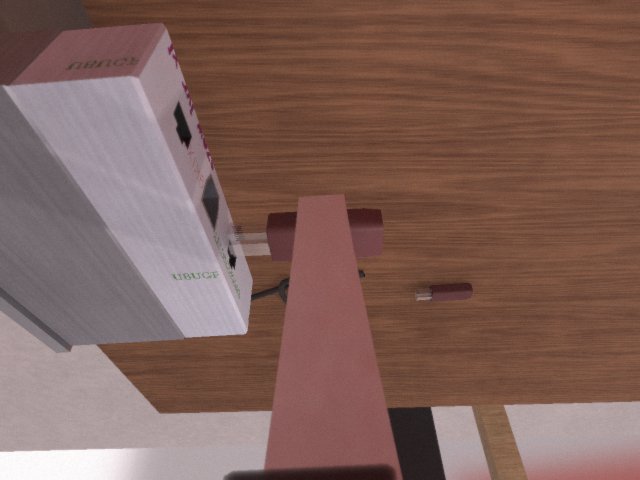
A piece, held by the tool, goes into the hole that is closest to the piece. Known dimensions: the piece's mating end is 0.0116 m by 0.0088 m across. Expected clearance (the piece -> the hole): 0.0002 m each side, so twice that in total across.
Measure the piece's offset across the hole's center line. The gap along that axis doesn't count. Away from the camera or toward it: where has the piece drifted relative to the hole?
Toward it
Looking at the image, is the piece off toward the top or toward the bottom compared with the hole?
It's off toward the top of the image.
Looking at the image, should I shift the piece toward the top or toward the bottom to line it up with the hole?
Shift it toward the bottom of the image.
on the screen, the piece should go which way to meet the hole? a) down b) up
a
